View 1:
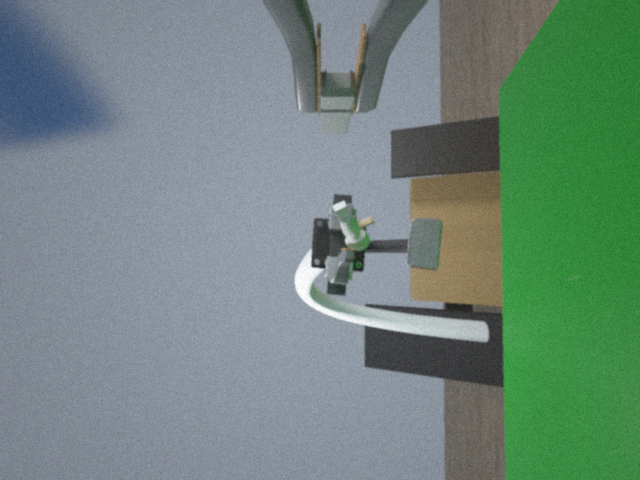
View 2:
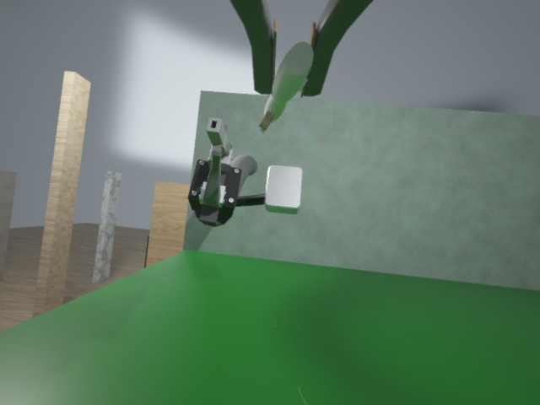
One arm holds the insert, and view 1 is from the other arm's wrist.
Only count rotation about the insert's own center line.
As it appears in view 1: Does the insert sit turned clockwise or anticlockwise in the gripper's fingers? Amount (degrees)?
Anticlockwise, 28°
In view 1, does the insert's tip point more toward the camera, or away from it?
Toward
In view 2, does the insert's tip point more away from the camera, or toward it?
Away
